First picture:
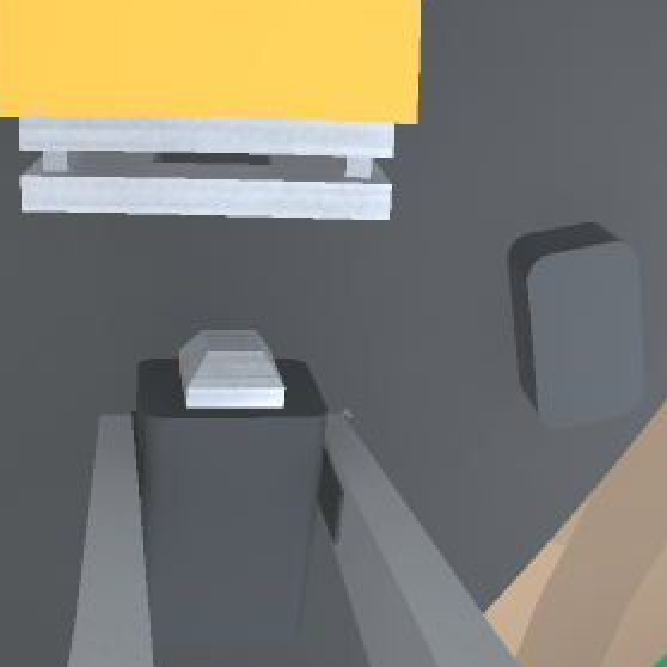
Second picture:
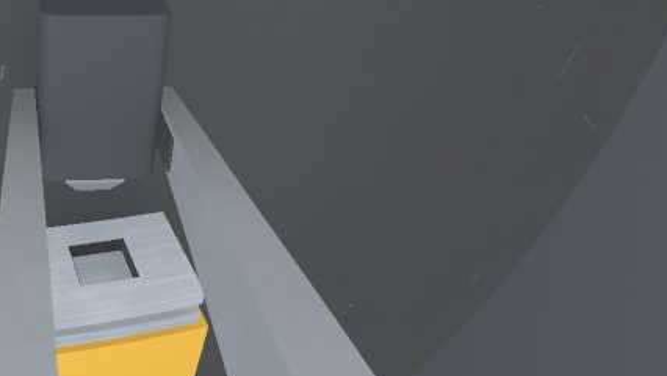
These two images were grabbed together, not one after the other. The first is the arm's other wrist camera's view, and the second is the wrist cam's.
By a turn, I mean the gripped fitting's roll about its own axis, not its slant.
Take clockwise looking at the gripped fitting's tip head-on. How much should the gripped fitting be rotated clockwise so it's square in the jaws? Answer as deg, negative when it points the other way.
0

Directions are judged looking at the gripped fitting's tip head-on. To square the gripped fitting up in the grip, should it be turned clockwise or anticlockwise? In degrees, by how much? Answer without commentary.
0°
